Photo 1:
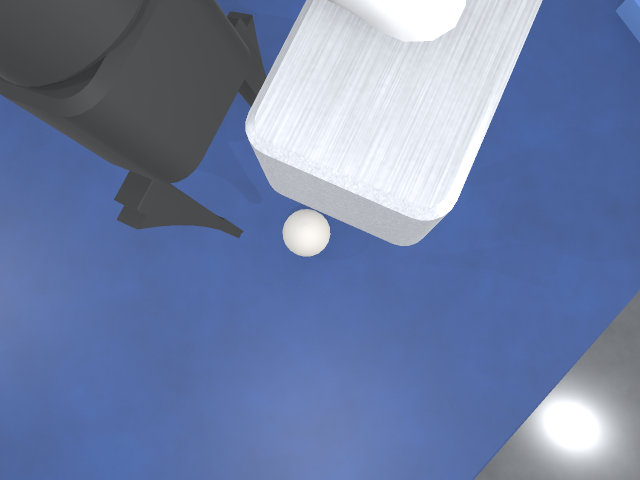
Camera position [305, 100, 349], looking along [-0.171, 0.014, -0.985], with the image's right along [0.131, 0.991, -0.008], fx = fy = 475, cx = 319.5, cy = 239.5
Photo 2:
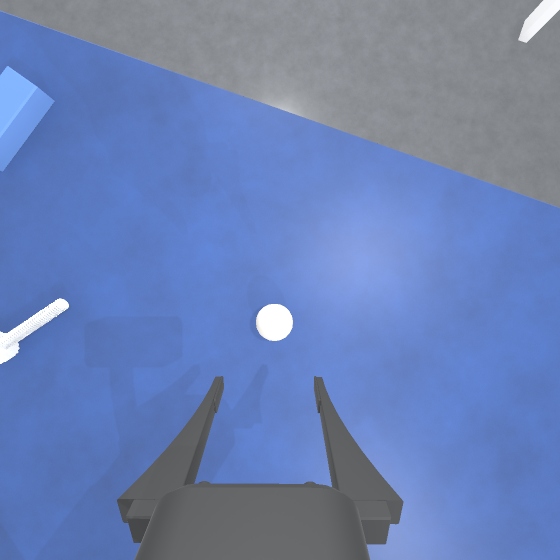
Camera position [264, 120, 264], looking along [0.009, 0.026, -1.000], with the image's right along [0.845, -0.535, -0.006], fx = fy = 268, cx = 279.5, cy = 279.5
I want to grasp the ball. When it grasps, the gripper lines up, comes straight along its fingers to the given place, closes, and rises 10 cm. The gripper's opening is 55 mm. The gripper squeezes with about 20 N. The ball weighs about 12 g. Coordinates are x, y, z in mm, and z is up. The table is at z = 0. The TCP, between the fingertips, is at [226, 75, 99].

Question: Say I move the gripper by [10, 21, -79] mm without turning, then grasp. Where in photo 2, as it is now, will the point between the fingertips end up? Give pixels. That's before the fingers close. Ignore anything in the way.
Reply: [270, 325]

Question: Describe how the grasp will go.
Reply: It's held firmly, and lifts cleanly.

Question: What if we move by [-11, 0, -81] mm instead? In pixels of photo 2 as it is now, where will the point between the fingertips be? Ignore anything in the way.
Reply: [262, 357]

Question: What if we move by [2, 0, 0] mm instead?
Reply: [271, 380]

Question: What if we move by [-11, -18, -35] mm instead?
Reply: [271, 393]

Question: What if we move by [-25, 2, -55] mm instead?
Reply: [244, 372]
